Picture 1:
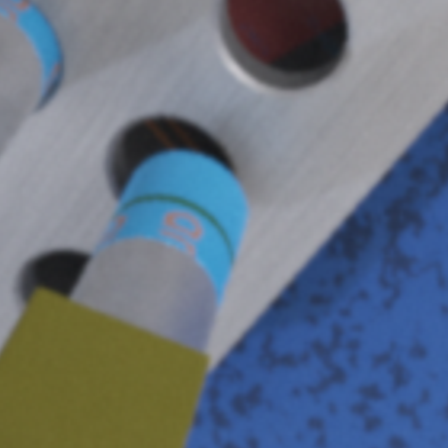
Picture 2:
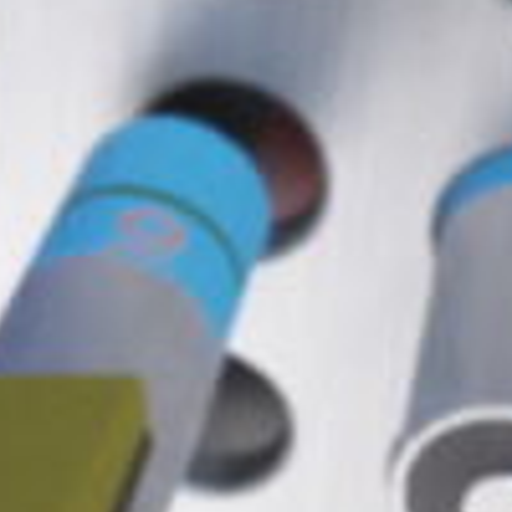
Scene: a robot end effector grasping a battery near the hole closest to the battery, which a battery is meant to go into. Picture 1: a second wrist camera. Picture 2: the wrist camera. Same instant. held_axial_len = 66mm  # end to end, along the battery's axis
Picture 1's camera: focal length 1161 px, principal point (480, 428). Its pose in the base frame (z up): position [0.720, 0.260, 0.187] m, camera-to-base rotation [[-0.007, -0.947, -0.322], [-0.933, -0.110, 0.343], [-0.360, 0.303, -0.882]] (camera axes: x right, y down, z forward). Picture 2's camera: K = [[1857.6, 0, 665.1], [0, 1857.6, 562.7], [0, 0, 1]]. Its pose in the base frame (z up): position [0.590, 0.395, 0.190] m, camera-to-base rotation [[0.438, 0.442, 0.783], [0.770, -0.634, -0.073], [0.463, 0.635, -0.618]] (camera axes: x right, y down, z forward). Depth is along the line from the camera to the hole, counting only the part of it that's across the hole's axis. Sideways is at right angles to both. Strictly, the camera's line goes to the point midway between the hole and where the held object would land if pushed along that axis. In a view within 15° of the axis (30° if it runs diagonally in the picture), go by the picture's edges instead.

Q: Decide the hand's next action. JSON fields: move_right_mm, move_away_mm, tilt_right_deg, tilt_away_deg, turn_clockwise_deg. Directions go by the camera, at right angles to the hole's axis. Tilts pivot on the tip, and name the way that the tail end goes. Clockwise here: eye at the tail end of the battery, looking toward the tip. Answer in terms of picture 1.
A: {"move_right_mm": -4.1, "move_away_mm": 0.1, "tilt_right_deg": 0, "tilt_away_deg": 0, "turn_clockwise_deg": 0}
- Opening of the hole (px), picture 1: (171, 176)
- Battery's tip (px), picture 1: (188, 205)
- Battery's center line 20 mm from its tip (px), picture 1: (160, 273)
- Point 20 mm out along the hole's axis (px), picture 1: (142, 239)
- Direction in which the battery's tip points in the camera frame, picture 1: [0.00, -0.62, 0.78]
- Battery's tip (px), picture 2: (174, 203)
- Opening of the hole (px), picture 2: (227, 174)
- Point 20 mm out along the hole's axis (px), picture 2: (187, 275)
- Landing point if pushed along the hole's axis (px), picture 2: (186, 174)
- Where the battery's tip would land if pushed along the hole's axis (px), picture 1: (196, 187)
